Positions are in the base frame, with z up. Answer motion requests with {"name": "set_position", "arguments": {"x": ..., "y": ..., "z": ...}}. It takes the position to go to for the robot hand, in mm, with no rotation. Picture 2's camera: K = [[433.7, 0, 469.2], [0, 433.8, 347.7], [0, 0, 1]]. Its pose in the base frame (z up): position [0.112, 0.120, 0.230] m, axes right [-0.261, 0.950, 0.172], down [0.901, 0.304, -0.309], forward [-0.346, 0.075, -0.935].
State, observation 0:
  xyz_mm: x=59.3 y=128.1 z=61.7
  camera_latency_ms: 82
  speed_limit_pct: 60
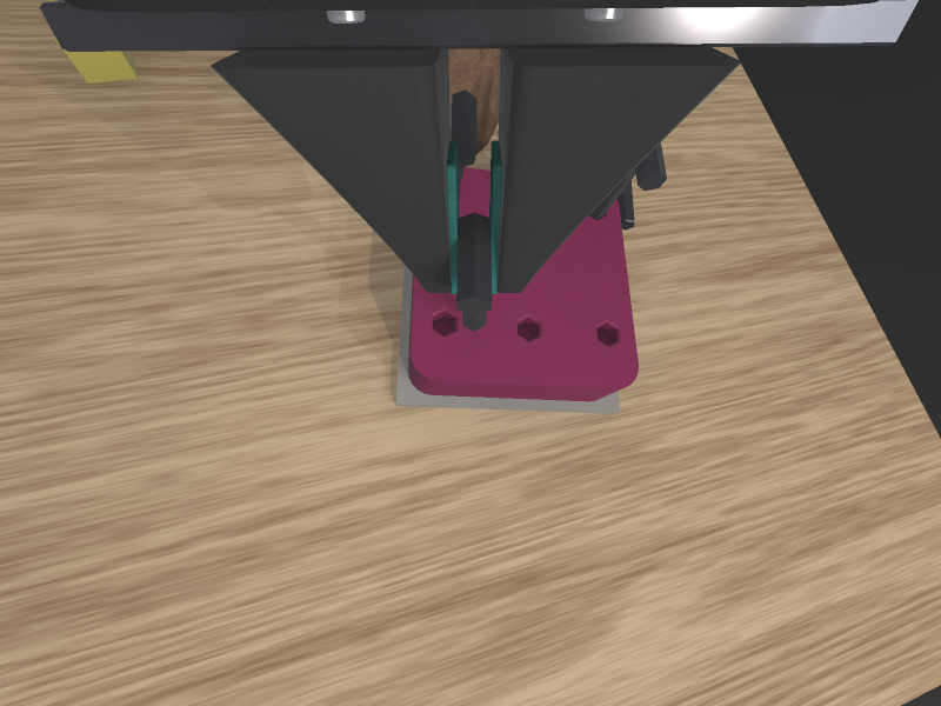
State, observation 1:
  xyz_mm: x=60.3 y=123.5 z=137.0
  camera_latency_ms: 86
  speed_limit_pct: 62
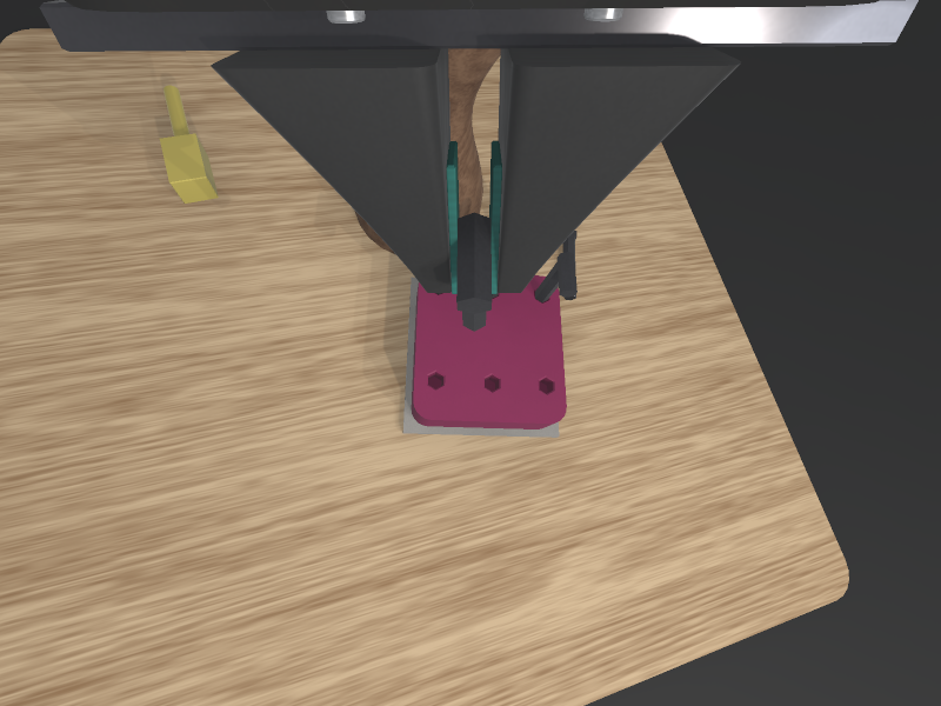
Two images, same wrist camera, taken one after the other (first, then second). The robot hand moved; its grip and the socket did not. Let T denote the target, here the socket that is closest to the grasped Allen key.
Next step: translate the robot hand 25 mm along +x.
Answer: {"name": "set_position", "arguments": {"x": 85.3, "y": 123.5, "z": 137.0}}

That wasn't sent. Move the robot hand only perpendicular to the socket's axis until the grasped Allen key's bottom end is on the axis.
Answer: {"name": "set_position", "arguments": {"x": 60.3, "y": 119.6, "z": 137.0}}
